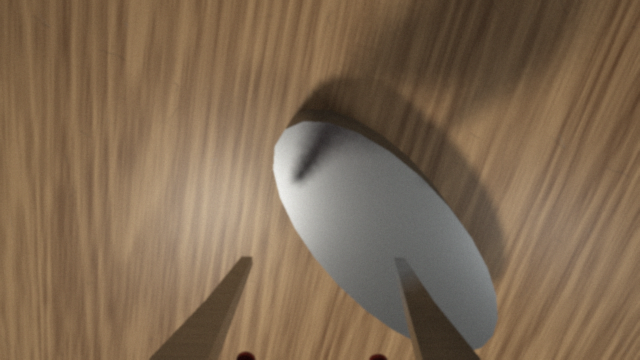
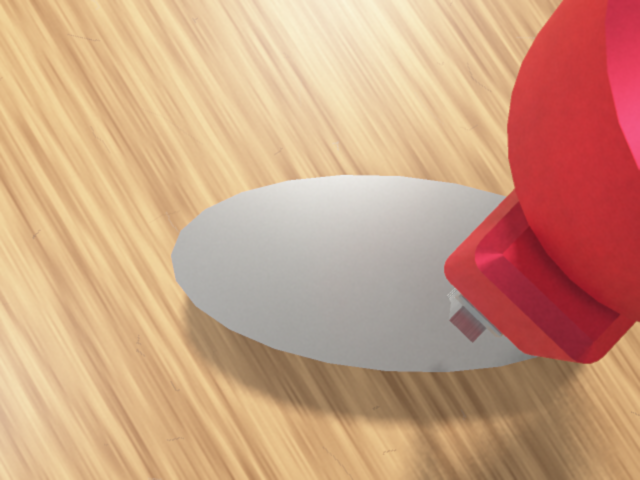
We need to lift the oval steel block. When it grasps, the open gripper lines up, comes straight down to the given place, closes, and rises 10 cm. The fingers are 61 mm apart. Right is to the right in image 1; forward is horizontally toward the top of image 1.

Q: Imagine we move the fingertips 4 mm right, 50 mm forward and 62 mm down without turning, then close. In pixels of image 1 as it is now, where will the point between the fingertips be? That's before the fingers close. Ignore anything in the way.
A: (334, 120)

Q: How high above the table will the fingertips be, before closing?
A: 25 mm

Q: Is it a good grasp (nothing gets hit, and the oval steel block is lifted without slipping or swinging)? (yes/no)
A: no
